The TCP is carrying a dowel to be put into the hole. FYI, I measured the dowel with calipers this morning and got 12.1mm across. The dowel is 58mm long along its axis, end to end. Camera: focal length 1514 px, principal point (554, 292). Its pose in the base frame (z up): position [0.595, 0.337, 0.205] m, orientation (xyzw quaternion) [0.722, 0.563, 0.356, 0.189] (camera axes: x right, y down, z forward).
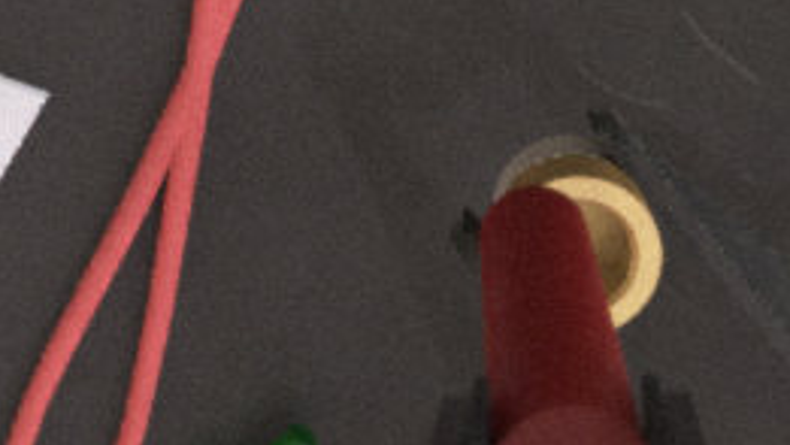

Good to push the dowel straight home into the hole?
Not yet. Shift the dowel 4.7 mm right and 10.1 mm farther from the camera. Then guide it straight in.

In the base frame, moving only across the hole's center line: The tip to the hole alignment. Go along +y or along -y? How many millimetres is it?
+y, 3.8 mm

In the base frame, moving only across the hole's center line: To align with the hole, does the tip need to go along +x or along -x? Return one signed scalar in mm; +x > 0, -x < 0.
8.9

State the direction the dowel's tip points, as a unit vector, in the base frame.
[0.44, 0.16, -0.88]

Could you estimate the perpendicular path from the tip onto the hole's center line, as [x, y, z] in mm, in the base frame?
[8.9, 3.8, 5.5]

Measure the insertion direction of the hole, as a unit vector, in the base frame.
[0.47, 0.17, -0.87]
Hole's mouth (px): (578, 258)
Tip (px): (534, 237)
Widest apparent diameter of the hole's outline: 110 px
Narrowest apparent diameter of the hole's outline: 104 px
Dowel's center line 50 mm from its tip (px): (564, 432)
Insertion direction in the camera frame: [-0.05, -0.32, 0.95]
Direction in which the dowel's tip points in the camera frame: [-0.06, -0.35, 0.94]
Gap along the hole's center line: 21.5 mm
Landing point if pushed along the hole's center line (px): (528, 188)
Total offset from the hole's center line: 11.1 mm
